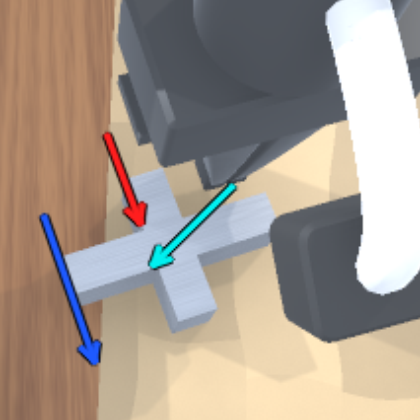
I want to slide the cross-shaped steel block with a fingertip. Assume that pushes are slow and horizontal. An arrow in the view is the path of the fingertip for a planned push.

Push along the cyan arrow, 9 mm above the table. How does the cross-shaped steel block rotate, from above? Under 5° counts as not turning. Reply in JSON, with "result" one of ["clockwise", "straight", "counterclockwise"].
{"result": "straight"}
